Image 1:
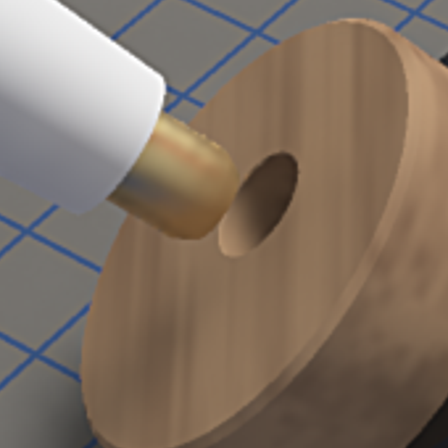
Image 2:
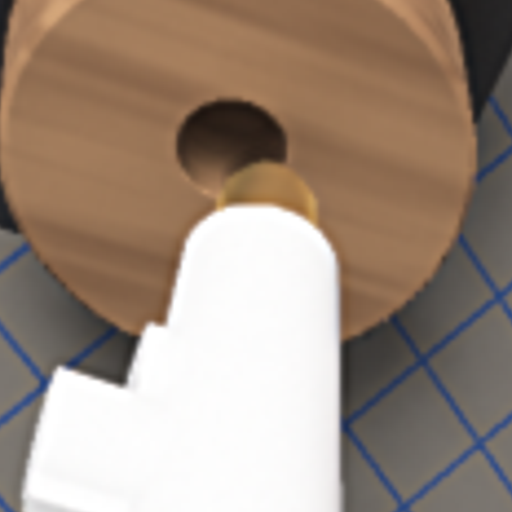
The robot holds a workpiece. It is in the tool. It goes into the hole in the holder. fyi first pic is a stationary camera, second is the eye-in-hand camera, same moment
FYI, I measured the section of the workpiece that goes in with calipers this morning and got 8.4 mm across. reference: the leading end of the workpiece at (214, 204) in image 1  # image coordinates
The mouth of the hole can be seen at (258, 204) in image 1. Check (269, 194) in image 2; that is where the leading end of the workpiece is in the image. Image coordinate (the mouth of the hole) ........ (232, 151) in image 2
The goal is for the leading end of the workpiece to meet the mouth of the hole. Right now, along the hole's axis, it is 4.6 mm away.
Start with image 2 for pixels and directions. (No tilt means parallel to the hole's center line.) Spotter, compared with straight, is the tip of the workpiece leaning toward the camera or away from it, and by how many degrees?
Toward the camera, 2.7°

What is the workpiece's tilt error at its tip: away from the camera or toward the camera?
The tip is off by 2.7° toward the camera.

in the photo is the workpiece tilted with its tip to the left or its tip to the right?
right

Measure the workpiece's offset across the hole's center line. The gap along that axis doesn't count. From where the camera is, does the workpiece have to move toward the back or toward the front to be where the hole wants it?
front

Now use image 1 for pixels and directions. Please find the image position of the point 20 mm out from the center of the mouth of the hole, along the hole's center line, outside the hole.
(64, 79)

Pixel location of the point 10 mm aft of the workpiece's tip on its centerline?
(112, 141)

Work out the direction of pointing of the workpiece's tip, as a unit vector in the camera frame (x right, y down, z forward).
[0.73, 0.47, 0.49]

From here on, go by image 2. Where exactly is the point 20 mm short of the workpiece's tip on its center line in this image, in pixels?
(251, 359)

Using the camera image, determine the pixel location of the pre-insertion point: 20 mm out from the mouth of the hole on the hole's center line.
(235, 302)

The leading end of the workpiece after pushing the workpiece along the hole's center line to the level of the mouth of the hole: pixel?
(267, 162)

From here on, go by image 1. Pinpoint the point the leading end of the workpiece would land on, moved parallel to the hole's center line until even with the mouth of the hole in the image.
(257, 231)

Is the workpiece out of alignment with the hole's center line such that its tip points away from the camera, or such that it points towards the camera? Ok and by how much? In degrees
6.3° towards

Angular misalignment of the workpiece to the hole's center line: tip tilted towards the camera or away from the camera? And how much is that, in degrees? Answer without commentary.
6.3° towards
